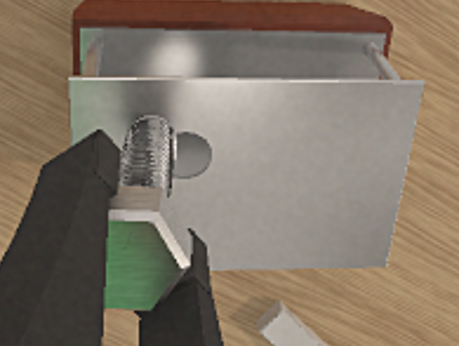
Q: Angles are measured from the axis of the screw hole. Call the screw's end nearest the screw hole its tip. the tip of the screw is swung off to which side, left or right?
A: right
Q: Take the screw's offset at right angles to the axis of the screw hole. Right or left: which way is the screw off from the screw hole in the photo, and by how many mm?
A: Left, 9.9 mm
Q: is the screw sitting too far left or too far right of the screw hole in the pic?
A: too far left
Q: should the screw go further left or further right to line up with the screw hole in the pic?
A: further right
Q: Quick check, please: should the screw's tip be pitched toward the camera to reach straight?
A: Yes
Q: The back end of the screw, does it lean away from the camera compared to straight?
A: No
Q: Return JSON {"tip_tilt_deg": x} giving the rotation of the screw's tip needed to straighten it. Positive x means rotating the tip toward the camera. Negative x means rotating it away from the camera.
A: {"tip_tilt_deg": 8}
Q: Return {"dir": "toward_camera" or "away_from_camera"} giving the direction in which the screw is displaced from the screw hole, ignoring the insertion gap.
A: {"dir": "toward_camera"}
